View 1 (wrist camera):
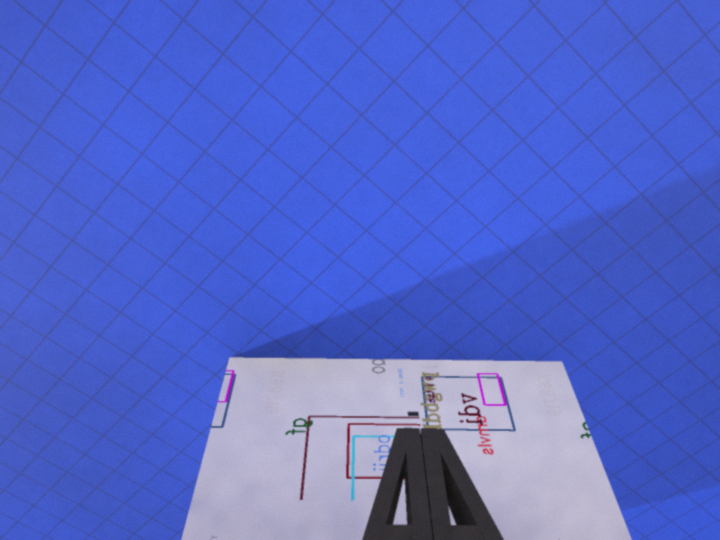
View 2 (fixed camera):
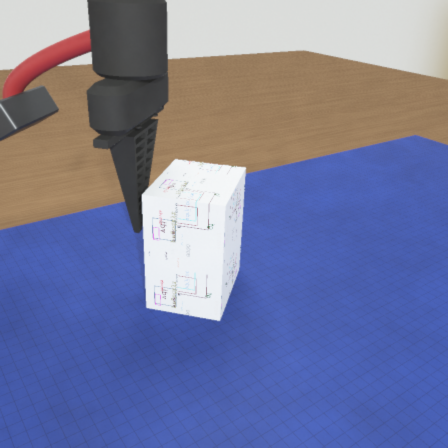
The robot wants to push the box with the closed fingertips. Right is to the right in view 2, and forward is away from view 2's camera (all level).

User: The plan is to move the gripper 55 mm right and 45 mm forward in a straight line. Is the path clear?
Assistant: No.
